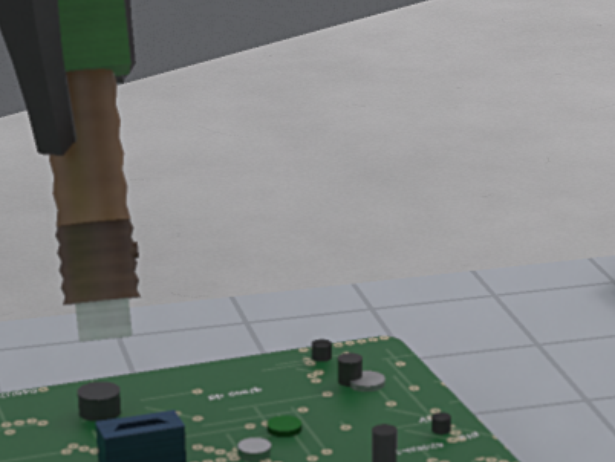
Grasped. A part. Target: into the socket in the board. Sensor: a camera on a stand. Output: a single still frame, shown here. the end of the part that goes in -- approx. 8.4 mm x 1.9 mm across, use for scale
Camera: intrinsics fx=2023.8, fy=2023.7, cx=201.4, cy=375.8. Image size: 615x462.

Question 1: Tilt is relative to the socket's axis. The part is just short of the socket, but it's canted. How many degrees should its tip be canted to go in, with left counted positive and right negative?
+3°
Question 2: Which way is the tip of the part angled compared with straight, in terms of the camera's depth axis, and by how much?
Toward the camera, 24°
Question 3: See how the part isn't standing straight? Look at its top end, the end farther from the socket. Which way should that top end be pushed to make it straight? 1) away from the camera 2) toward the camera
2
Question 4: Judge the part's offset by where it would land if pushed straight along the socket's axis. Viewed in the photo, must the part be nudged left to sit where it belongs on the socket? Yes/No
No
